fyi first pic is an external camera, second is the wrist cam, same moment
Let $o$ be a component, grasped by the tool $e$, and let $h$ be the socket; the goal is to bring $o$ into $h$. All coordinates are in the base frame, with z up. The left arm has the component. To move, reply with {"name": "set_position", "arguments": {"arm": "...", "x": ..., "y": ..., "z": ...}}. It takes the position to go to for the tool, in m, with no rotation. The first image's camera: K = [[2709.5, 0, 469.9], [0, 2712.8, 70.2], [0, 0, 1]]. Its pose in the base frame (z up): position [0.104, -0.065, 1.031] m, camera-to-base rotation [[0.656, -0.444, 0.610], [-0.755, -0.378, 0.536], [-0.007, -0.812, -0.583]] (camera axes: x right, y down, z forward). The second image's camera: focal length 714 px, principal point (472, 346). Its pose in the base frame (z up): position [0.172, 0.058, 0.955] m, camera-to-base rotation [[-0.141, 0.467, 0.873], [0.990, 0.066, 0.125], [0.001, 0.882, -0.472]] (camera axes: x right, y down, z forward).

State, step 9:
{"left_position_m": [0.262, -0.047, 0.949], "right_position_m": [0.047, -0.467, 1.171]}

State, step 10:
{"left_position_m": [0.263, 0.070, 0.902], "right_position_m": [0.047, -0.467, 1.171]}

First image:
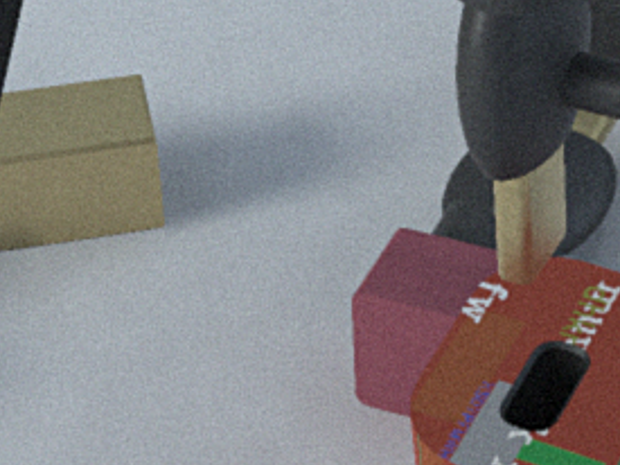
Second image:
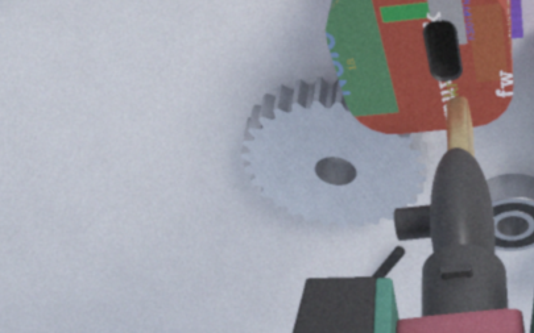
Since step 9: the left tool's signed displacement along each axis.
[0.001, 0.117, -0.047]
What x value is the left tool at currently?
0.263
